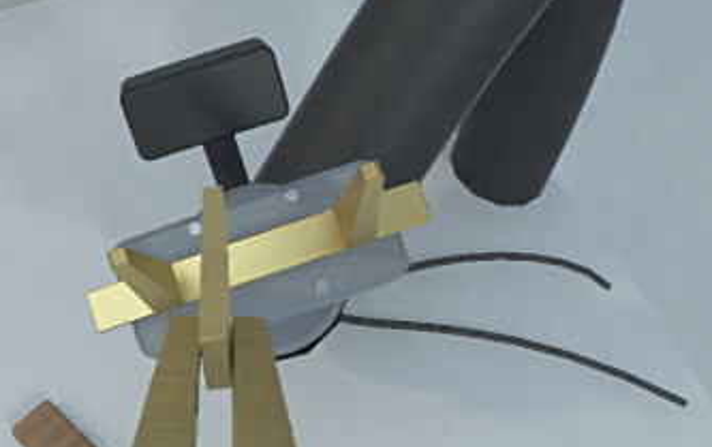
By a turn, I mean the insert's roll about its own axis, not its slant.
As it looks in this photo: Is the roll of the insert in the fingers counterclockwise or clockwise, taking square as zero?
Counterclockwise

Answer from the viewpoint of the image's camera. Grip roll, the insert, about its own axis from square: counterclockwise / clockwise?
Counterclockwise
